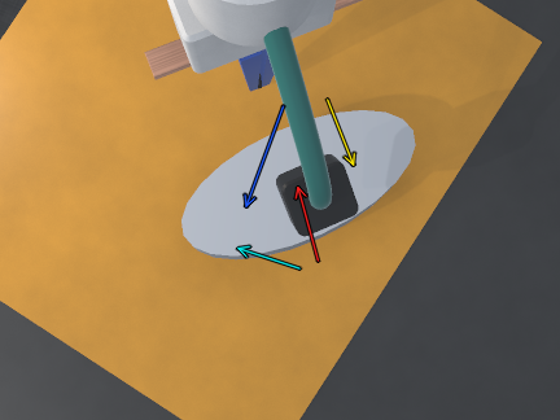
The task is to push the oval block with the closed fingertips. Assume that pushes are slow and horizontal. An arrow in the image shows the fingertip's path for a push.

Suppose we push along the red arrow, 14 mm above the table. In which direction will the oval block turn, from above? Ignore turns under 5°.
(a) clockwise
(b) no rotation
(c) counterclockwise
b
